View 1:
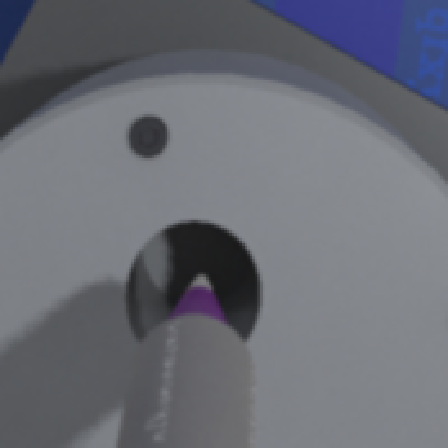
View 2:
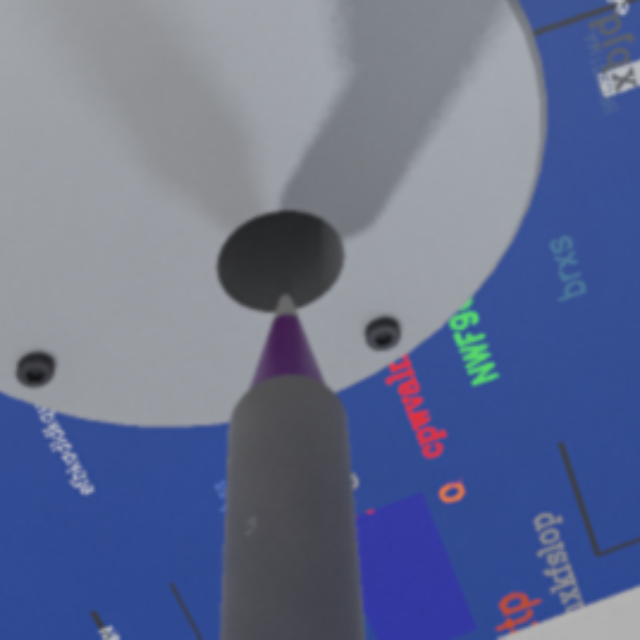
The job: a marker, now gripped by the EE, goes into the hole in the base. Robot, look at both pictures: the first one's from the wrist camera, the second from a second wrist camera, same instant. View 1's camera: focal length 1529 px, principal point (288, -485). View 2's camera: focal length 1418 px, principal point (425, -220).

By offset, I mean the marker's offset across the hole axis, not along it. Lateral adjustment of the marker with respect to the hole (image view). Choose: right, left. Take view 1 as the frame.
Left
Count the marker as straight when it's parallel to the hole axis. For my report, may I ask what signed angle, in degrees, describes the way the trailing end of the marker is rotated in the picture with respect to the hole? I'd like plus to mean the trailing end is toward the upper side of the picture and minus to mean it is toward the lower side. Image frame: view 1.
-11°
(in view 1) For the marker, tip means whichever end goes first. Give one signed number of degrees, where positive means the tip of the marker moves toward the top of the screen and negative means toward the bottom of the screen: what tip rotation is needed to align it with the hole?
-11
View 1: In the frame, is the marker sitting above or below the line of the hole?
Above
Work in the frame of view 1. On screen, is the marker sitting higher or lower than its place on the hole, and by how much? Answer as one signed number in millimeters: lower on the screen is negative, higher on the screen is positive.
+3 mm
